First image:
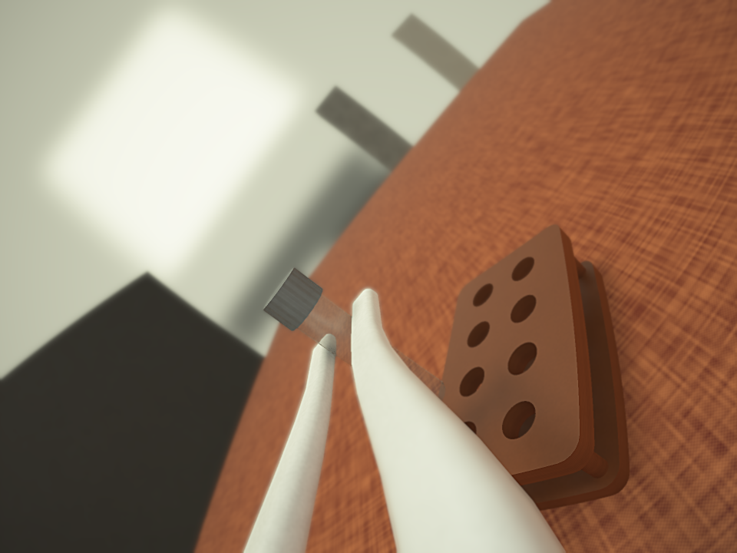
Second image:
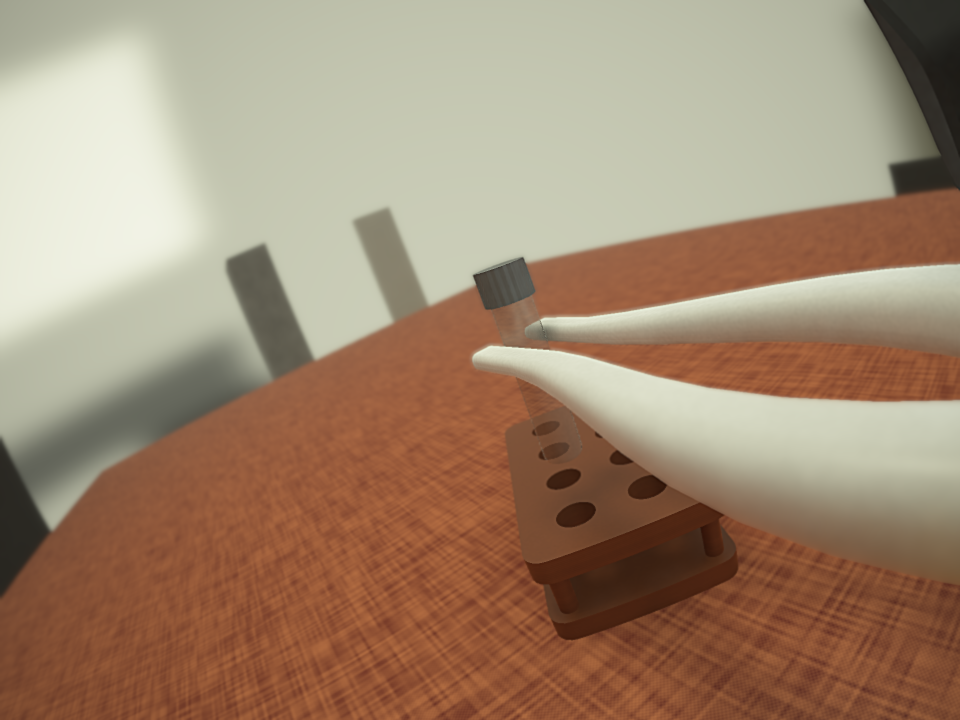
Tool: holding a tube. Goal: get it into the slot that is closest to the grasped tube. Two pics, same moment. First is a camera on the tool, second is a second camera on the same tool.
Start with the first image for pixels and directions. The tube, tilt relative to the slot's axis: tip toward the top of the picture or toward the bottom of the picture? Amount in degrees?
Down, 1.0°
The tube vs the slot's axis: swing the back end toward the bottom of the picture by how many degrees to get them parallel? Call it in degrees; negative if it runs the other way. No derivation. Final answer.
1.0
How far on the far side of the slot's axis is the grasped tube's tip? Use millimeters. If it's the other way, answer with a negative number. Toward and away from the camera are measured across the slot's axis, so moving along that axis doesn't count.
0.7
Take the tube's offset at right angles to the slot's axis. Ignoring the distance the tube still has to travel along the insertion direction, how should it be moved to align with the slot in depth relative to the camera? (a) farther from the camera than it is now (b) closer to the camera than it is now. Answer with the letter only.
b
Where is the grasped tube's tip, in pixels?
(433, 397)
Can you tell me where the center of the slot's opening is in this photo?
(462, 438)
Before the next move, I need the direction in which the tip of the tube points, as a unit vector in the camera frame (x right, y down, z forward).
[0.77, 0.60, 0.23]
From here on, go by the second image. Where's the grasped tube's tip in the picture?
(564, 454)
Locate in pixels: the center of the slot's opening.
(575, 514)
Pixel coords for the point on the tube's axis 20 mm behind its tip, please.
(538, 378)
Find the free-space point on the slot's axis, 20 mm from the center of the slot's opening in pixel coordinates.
(550, 444)
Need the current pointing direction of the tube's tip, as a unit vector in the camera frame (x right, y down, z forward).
[0.35, 0.91, 0.23]
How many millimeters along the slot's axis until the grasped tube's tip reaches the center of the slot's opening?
14.2 mm
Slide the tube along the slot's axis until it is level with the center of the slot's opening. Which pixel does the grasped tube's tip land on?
(581, 501)
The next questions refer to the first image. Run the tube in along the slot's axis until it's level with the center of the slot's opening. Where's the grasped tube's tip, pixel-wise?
(470, 421)
